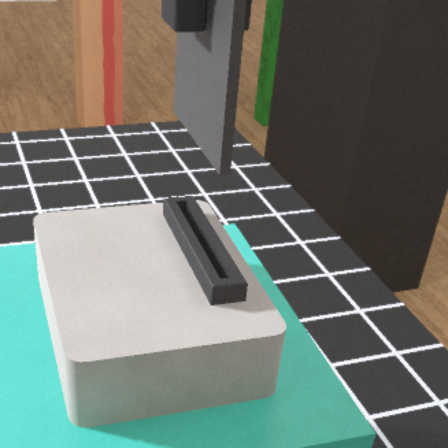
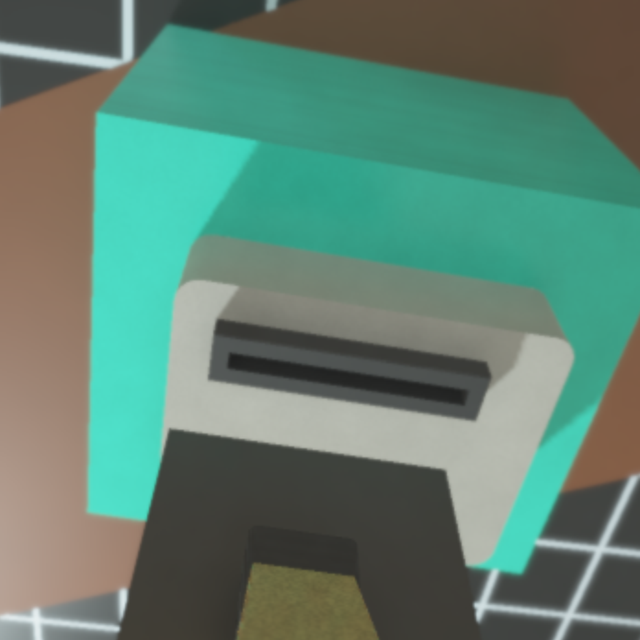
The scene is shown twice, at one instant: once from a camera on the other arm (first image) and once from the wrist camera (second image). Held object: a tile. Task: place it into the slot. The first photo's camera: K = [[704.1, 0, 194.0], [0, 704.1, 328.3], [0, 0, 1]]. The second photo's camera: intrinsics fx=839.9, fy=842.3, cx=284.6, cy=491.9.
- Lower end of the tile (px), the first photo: [199, 141]
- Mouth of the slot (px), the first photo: [202, 236]
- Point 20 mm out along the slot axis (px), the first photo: [206, 180]
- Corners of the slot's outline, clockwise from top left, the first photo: [176, 201], [186, 200], [232, 277], [220, 278]
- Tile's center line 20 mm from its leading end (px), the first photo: [203, 76]
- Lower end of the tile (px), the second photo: [307, 455]
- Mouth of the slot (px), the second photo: [348, 379]
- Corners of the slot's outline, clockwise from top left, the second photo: [228, 352], [470, 390], [464, 405], [226, 368]
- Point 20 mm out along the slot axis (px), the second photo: [352, 433]
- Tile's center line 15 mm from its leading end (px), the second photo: [307, 508]
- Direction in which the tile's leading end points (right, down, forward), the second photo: [0.03, -0.61, 0.79]
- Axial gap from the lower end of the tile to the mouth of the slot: 29 mm
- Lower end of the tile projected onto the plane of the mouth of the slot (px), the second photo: [308, 374]
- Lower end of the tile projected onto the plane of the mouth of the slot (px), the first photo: [194, 223]

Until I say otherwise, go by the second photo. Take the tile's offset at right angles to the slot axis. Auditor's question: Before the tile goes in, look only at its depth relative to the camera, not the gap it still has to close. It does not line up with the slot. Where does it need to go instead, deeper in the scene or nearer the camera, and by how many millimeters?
Deeper in the scene, 2 mm

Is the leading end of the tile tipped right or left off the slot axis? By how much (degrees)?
0°
